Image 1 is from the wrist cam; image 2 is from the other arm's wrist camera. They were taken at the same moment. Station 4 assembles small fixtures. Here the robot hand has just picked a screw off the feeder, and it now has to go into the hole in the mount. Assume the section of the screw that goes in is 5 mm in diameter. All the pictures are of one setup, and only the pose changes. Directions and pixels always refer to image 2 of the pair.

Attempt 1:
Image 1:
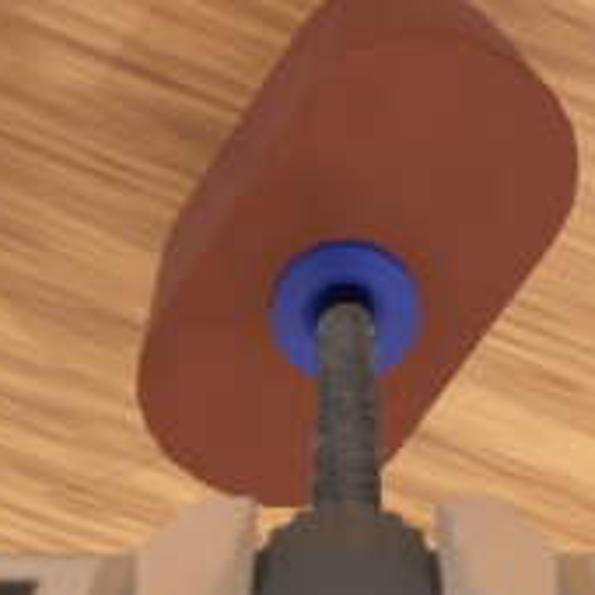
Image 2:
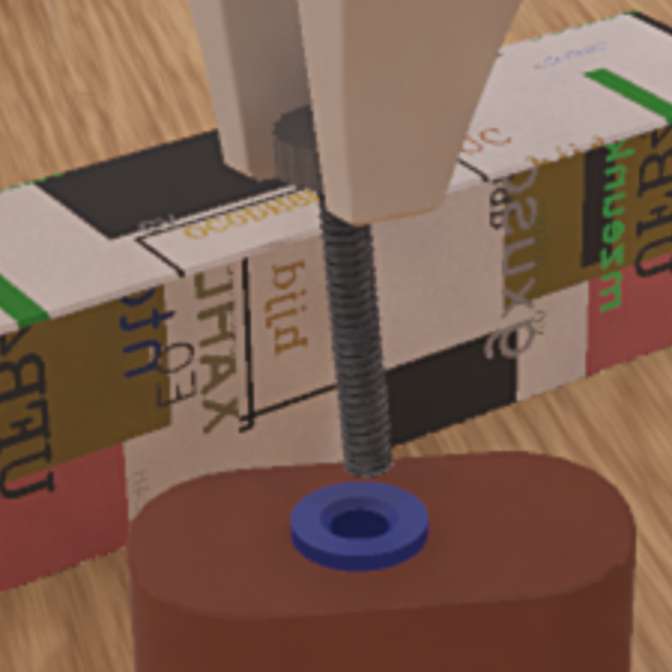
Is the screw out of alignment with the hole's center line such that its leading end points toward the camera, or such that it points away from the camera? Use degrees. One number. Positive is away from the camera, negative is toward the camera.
-1
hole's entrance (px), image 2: (359, 517)
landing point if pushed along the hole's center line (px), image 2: (369, 511)

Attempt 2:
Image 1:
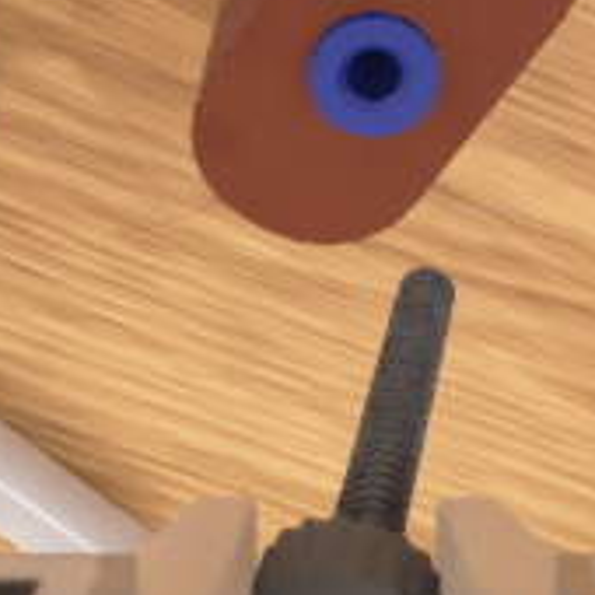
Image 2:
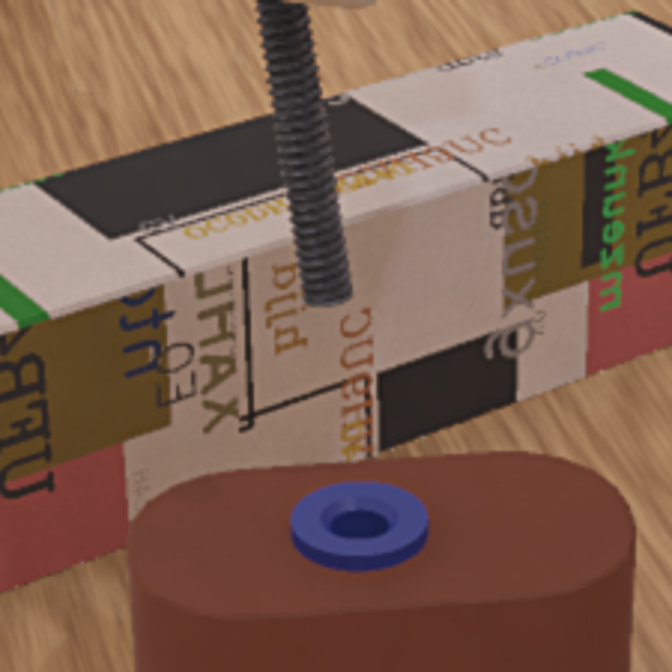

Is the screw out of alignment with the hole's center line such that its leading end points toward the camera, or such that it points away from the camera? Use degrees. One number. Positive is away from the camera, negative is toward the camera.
-9
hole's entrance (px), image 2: (359, 517)
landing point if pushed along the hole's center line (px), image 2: (334, 558)

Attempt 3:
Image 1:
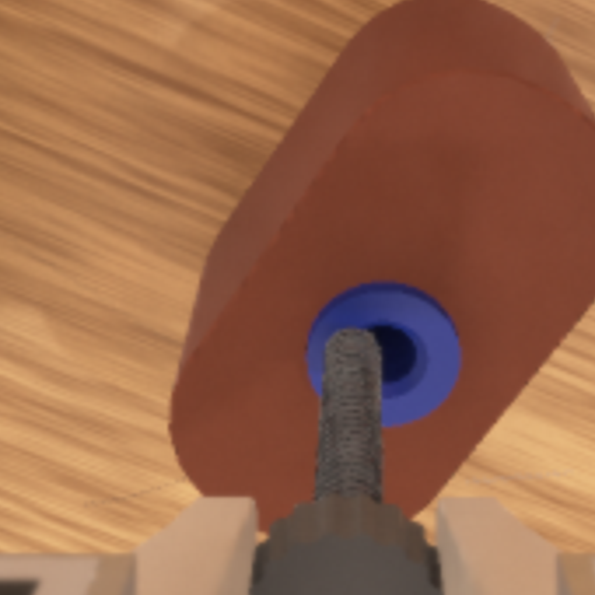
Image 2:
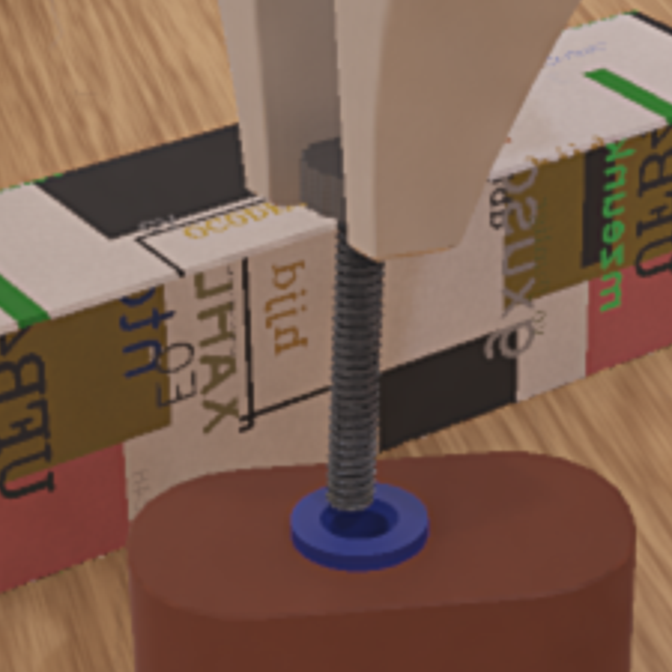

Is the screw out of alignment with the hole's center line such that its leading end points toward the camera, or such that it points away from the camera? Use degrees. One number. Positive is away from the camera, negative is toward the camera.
-4
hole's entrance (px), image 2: (359, 517)
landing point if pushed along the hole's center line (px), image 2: (350, 502)

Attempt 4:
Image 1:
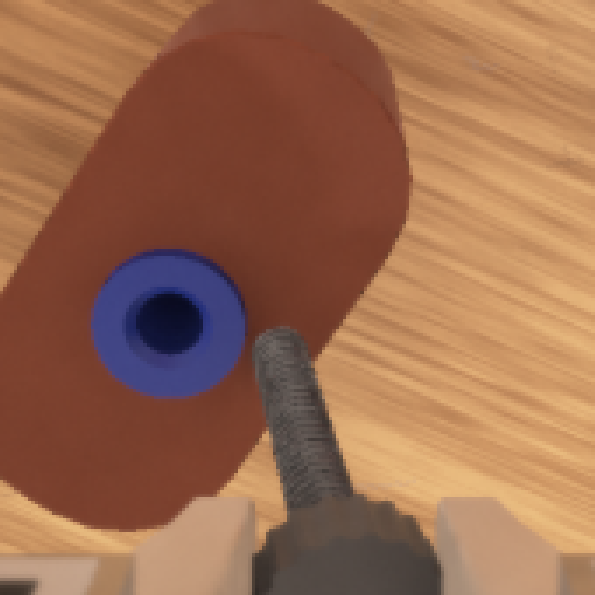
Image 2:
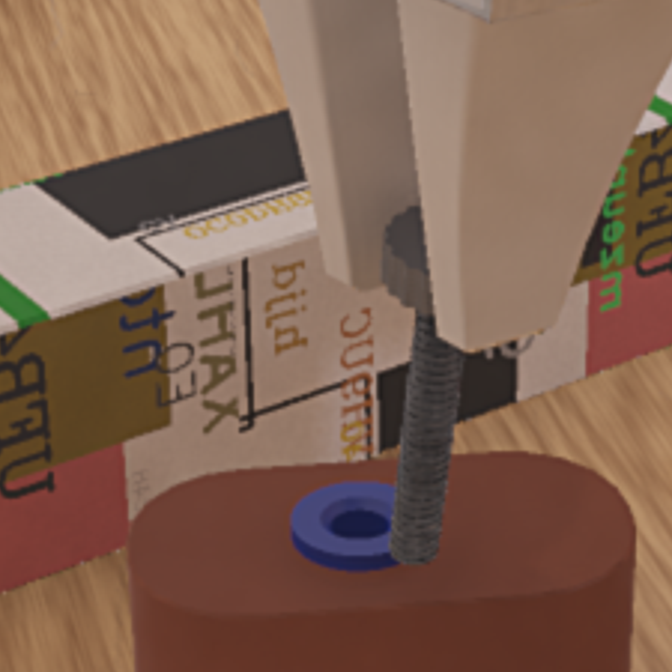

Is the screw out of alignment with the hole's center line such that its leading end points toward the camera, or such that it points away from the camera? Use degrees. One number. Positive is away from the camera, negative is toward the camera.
+8
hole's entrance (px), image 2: (359, 517)
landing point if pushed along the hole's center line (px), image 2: (413, 565)
